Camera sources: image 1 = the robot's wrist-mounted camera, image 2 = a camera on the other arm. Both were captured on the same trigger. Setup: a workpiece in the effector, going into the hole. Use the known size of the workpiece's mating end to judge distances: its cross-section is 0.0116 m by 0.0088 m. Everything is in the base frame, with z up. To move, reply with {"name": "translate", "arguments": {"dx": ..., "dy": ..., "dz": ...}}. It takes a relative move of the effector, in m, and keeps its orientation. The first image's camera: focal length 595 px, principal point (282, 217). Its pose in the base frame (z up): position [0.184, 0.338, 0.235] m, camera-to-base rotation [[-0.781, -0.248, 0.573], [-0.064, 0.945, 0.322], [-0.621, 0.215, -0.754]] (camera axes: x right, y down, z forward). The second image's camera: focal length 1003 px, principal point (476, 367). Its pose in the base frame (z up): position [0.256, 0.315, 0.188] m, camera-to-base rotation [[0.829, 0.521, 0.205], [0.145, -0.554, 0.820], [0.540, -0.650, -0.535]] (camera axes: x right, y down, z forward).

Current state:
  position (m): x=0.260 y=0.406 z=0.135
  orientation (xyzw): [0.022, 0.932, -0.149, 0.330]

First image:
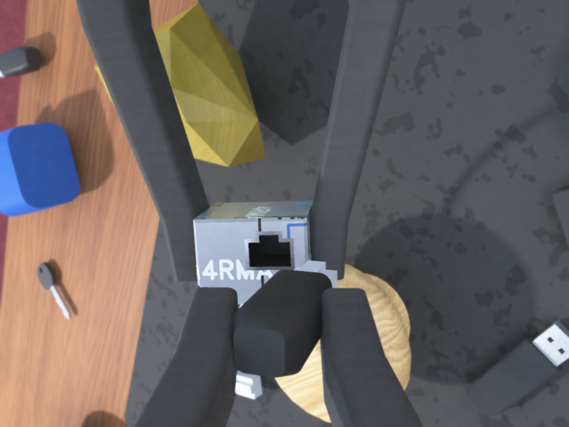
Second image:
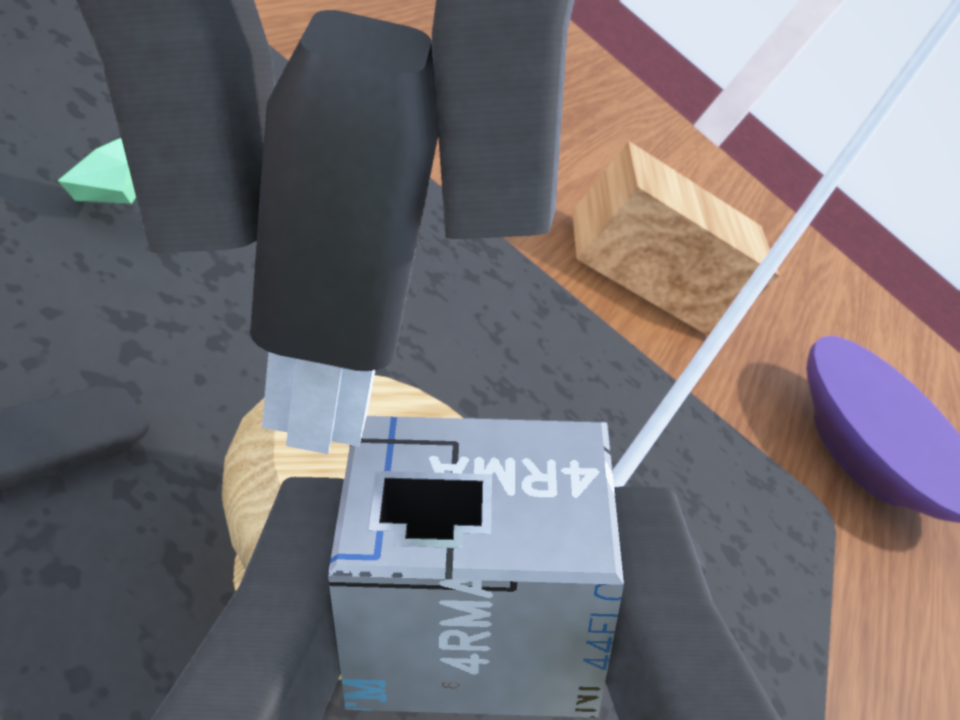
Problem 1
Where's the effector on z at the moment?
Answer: 0.135
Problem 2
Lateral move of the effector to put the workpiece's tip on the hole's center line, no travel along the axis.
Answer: {"name": "translate", "arguments": {"dx": 0.013, "dy": -0.004, "dz": 0.007}}
